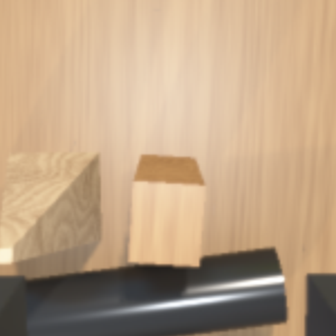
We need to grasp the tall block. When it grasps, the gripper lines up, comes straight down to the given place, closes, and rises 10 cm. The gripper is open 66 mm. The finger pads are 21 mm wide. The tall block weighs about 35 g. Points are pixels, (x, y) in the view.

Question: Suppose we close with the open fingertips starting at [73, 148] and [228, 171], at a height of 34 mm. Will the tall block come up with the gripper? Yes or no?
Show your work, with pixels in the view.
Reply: Way in: clear.
The fingers overlap it by 42 mm from their tips.
Width at the pads: 26 mm
Once gripped, the pads press on it about 5° from head-on.
Weight: about 35 g
Center of mass: [166, 202], 13 mm horizontally from the middle of where it's gripped
The pads can hold that.
Answer: Yes
